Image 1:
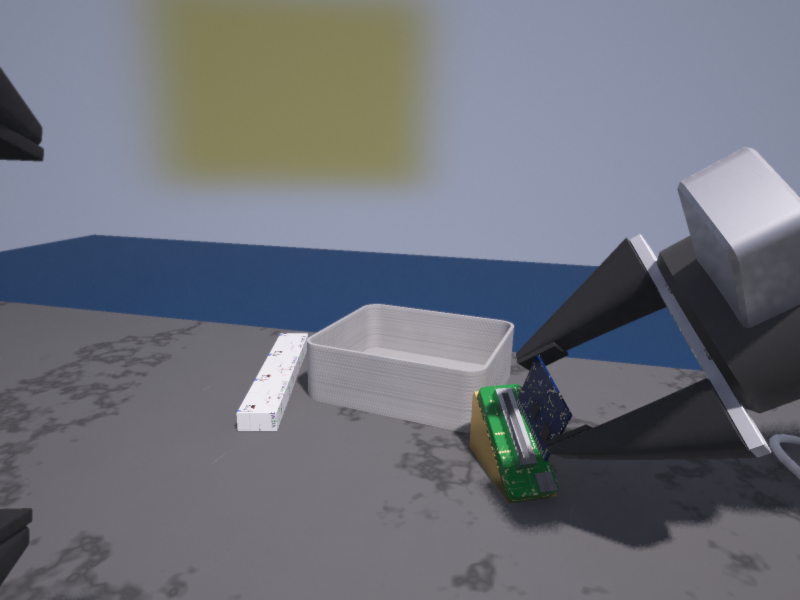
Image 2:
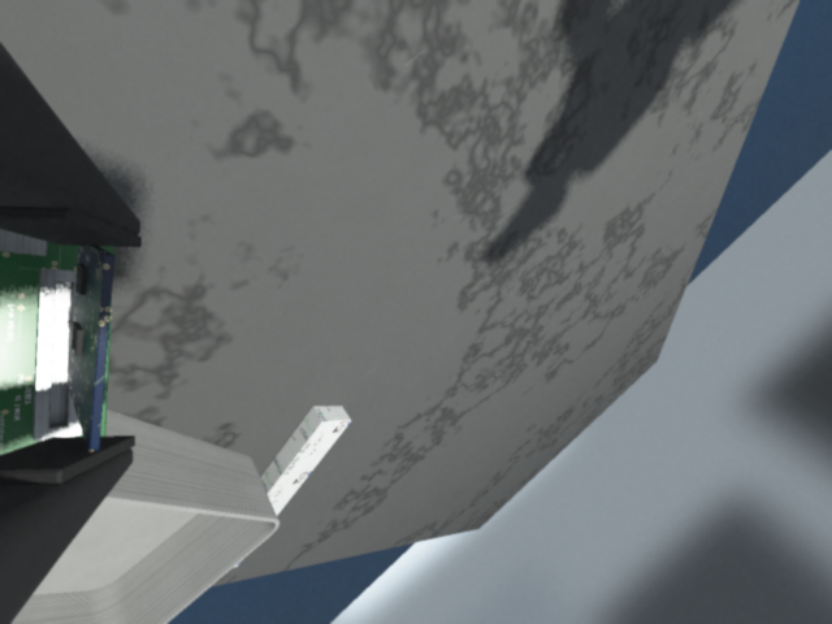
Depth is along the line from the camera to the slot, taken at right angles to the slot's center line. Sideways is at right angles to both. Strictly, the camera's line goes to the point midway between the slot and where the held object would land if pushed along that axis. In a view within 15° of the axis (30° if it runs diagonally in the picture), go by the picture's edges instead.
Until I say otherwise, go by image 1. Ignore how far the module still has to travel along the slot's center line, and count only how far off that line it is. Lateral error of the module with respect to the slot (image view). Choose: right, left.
Right

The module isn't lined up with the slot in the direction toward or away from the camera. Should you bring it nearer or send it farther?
Farther

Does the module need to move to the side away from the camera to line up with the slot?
Yes

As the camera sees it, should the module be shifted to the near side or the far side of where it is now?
the far side

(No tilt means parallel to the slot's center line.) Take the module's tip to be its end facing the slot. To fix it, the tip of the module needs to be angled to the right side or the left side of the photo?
It needs to be angled to the left side.

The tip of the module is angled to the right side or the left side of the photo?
It is angled to the right side.

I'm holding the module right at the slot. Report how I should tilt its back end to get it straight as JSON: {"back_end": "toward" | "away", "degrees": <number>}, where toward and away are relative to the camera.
{"back_end": "toward", "degrees": 8}

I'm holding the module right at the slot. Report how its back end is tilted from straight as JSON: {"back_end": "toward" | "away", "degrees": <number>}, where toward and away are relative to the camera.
{"back_end": "away", "degrees": 8}
